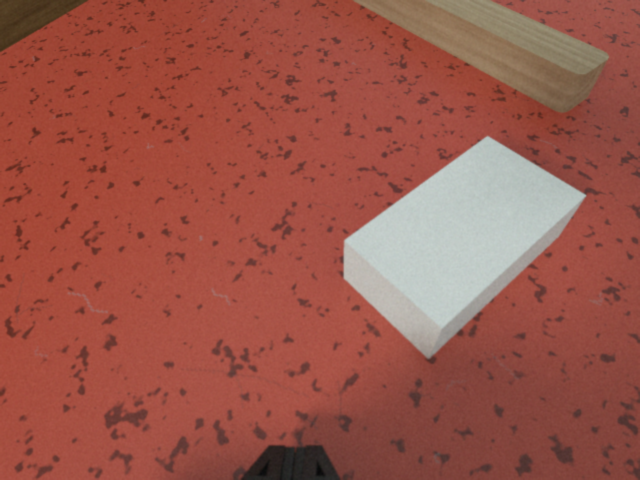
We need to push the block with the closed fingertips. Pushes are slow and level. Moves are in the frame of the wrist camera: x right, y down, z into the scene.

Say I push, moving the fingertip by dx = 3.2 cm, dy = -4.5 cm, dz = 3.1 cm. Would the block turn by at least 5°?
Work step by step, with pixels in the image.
The push goes from (296, 465) to (406, 263).
In the image, it goes mostly up.
The center of mass is at (460, 238). Projected to the push's height, it's at (457, 245).
The push's line passes left of the center of mass.
Pushing up, left of the center of mass, turns it clockwise.
Answer: Yes.
